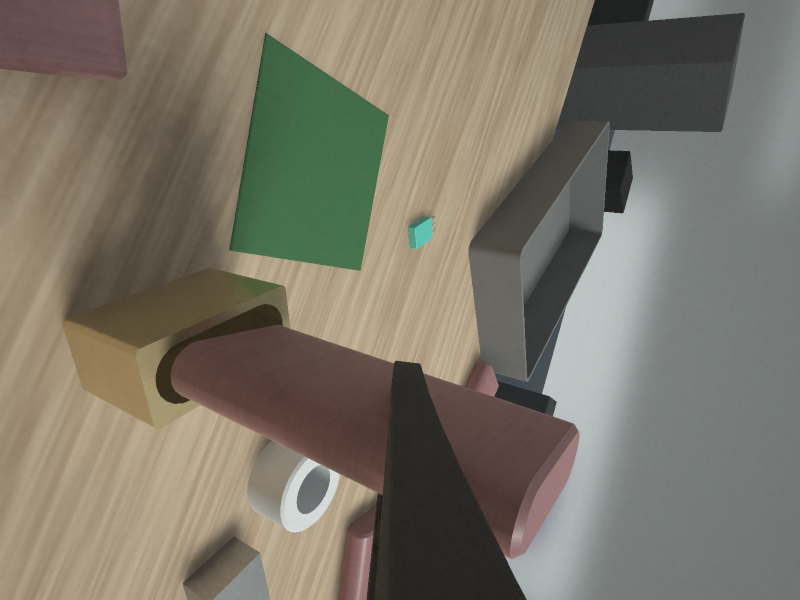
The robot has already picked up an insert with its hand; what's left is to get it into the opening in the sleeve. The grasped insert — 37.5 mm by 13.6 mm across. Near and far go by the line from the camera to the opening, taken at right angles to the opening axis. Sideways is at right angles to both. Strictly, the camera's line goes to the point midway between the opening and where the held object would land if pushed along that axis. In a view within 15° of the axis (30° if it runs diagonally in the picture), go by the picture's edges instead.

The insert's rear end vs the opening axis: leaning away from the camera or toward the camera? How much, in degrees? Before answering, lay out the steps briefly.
Leading end at [234, 356]
50 mm back along its center line: [399, 422]
If it were straight, that would be at [398, 417]
The difference has a component of 2.3 px away from the camera
At about 2.19 px/mm, that's 2.3 / 2.19 = 1.1 mm
Its rear end leans asin(1.1 / 50) = 1° that way, so its leading end points toward the camera
=> away, 1°

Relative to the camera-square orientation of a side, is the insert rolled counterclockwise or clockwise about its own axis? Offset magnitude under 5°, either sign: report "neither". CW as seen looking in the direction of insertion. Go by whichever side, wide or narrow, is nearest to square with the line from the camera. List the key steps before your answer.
Across its leading end, its midline runs from [233, 377] to [235, 335]
Square to the camera, that would run from [224, 377] to [243, 336]
So it's rolled about 28° counterclockwise
=> counterclockwise

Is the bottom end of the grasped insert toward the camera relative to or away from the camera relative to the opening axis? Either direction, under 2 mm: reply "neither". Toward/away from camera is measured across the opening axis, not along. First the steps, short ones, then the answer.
Leading end at [234, 356], opening at [226, 350]
Gap along the axis ≈ 1.9 mm
Pushed straight in, it lands at [229, 354]
Its miss has a component of 4.2 px away from the camera
Scale that way ≈ 2.95 px/mm
Offset = 4.2 / 2.95 = 1.4 mm
=> neither

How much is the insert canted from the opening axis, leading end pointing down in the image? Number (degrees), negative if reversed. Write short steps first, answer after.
Leading end at [234, 356]
50 mm back along its center line: [399, 422]
If it were straight, that would be at [398, 417]
The difference has a component of 5.4 px down in the image
At about 4.98 px/mm, that's 5.4 / 4.98 = 1.1 mm
Its rear end leans asin(1.1 / 50) = 1° that way, so its leading end points up in the image
=> -1

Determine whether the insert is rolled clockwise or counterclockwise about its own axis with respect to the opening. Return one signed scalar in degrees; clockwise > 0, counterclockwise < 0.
14

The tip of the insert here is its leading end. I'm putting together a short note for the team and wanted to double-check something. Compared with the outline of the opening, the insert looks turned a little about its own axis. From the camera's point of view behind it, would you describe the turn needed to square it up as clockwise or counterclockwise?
Counterclockwise
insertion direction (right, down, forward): [-0.84, -0.19, 0.51]
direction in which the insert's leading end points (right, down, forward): [-0.84, -0.22, 0.49]
